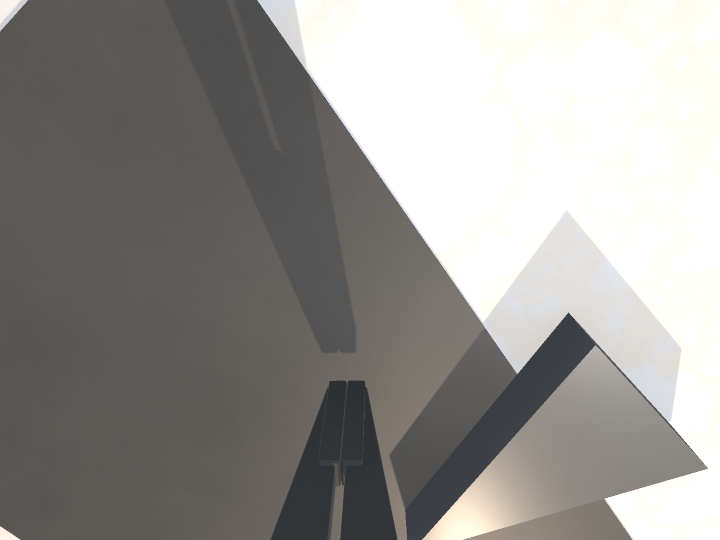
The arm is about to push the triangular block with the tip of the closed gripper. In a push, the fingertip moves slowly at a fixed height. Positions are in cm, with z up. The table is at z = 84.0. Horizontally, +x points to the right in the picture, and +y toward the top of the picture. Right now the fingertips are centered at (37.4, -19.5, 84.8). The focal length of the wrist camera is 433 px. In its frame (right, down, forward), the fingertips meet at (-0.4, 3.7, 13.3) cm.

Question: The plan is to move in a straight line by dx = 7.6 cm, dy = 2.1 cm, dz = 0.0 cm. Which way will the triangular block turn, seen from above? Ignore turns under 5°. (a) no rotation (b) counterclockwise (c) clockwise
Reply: c

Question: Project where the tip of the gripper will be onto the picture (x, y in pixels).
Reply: (617, 336)

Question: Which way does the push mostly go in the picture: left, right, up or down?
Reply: right

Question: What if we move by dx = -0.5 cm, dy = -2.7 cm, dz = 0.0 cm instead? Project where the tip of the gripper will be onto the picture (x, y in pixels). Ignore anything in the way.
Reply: (334, 457)

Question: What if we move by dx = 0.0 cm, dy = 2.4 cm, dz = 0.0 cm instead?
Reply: (346, 323)

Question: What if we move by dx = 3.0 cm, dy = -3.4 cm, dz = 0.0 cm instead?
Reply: (437, 473)
